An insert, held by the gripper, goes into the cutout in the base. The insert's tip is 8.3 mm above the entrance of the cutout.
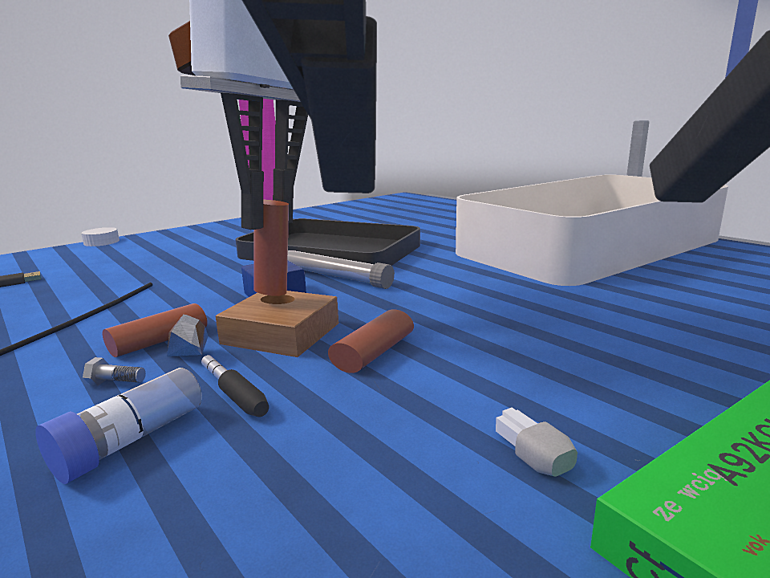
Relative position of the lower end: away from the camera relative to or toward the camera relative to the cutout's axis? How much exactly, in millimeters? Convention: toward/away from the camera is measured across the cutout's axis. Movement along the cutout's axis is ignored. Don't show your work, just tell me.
Toward, 6.2 mm

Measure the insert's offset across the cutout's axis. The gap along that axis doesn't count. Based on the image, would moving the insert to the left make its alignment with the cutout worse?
Yes

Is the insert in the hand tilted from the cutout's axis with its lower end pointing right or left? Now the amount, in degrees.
Left, 6°

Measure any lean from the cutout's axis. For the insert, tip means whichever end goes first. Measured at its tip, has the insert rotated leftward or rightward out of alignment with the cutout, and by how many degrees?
Leftward, 6°

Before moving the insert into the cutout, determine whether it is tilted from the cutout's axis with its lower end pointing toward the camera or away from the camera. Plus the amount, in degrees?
0°
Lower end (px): (270, 290)
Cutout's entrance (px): (277, 299)
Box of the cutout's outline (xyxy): [260, 294, 294, 304]
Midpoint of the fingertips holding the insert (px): (268, 225)
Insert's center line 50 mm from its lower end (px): (271, 210)
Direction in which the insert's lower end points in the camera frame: [-0.08, 0.95, 0.30]
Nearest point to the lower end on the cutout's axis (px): (276, 287)
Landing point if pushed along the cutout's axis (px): (271, 303)
